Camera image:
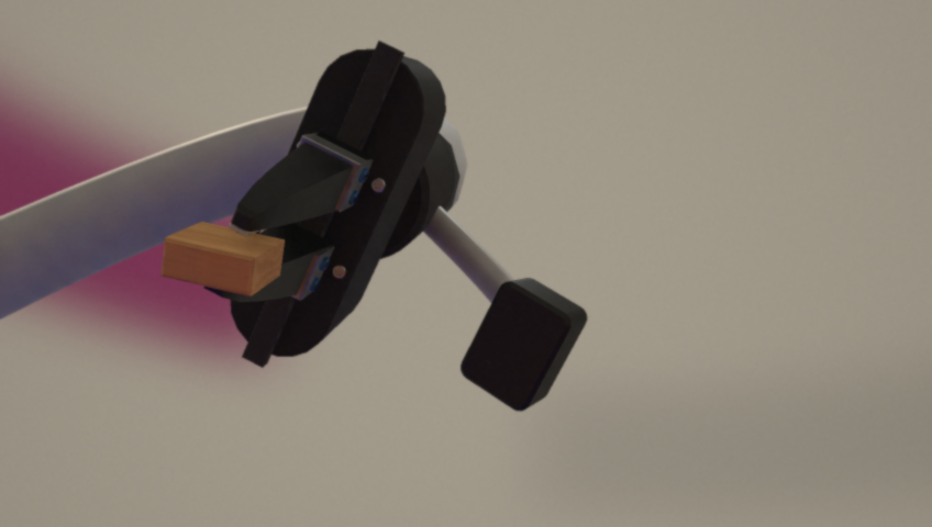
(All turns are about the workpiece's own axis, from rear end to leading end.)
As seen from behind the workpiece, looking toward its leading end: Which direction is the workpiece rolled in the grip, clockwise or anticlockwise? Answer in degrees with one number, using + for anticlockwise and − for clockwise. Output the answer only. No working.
-14.6
